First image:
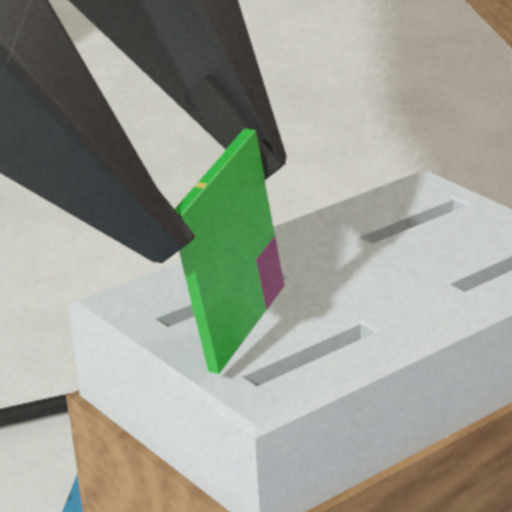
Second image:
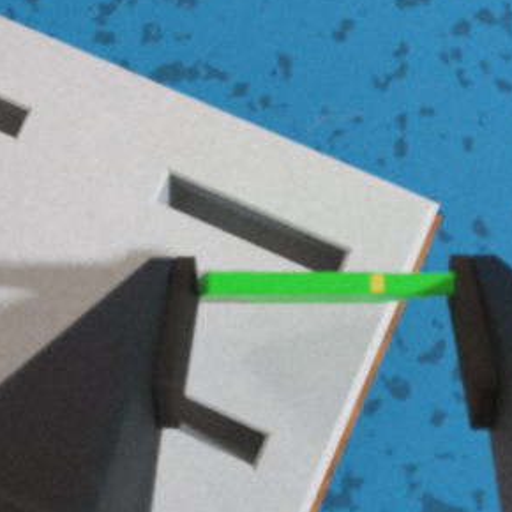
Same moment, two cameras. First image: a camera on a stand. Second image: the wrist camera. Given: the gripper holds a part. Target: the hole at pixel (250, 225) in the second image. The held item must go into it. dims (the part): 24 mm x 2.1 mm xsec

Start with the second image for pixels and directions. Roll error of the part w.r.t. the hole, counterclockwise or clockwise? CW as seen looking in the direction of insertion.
counterclockwise
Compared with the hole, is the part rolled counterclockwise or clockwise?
counterclockwise
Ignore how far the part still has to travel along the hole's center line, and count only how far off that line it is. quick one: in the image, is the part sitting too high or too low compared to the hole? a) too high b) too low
b
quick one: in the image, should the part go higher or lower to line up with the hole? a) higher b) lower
a
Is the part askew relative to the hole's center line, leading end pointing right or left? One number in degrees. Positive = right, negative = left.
-11
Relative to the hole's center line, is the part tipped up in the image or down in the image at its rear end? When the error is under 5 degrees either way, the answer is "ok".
ok
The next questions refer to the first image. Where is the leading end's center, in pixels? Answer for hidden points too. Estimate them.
(247, 328)
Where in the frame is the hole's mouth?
(310, 351)
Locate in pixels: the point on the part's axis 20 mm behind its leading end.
(227, 232)
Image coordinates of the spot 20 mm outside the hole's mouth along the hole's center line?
(307, 246)
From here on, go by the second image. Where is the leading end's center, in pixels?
(283, 295)
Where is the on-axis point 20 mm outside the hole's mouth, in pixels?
(237, 202)
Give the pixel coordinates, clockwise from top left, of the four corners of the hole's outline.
(168, 172), (346, 250), (334, 280), (155, 200)
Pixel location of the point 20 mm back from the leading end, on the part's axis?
(311, 288)
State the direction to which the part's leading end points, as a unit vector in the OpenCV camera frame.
[-0.13, 0.17, 0.98]
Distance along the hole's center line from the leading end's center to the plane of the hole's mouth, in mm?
4.8 mm
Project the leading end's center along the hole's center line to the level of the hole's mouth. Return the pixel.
(284, 297)
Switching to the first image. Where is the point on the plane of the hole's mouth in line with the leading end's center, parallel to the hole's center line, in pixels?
(249, 352)
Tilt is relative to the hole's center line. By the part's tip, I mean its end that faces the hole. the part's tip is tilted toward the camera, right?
no
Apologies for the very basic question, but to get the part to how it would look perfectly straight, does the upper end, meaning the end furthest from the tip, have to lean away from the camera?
Yes
